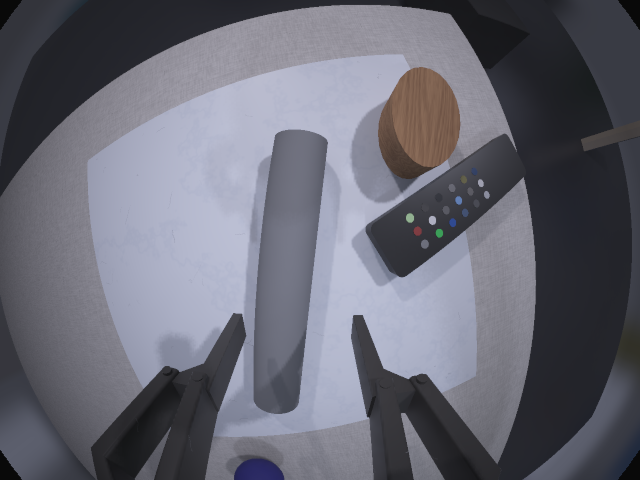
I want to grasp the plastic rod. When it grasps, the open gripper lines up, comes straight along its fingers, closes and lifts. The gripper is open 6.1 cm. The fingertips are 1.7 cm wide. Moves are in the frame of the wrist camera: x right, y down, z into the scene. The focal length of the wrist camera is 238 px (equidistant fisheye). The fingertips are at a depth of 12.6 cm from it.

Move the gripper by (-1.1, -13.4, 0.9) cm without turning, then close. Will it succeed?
No.

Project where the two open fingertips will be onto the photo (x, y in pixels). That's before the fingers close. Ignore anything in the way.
(236, 110) and (330, 106)

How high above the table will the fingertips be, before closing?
5.5 cm

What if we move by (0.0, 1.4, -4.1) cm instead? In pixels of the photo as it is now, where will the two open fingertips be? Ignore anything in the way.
(220, 384) and (362, 389)

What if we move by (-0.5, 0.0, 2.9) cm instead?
(249, 310) and (338, 311)
